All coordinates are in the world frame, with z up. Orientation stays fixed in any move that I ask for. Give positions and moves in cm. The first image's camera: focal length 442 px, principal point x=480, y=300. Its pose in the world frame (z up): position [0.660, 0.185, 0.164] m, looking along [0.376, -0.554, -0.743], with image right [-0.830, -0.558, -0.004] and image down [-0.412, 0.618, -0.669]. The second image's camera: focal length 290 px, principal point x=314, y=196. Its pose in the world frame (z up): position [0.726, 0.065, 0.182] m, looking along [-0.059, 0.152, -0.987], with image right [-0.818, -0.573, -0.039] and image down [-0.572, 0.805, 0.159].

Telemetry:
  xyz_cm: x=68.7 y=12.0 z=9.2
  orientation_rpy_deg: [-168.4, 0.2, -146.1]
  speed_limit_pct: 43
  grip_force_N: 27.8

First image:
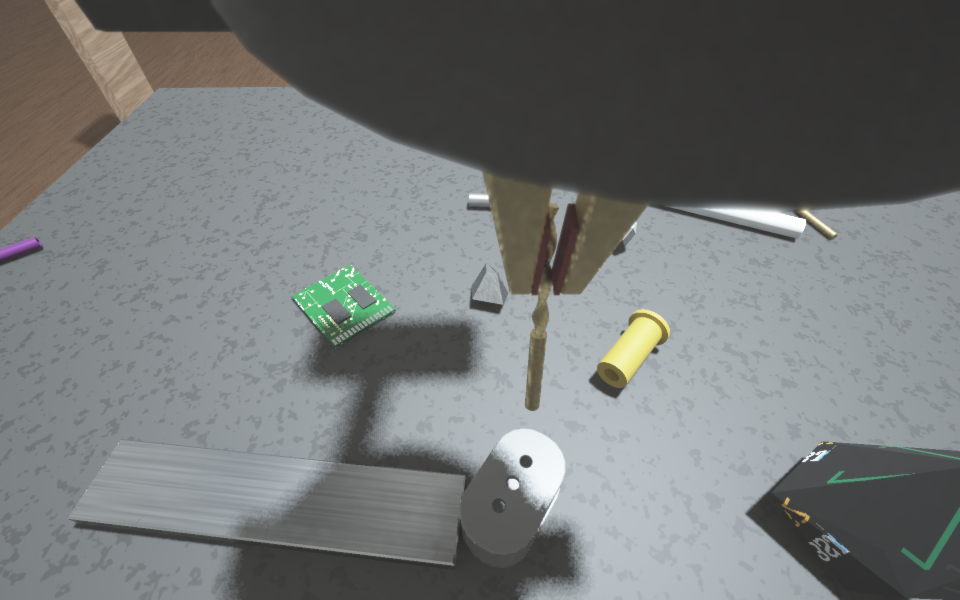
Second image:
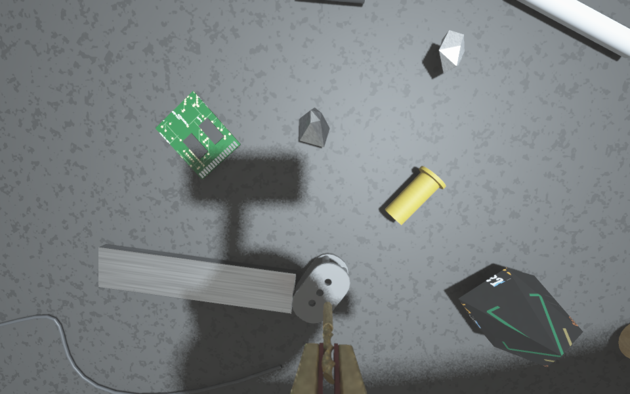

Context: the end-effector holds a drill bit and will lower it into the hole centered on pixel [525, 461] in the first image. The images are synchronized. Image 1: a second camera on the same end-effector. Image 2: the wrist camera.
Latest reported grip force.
27.8 N
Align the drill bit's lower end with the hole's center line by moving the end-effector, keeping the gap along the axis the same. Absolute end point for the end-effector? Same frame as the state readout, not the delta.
x=68.5 y=12.2 z=9.2
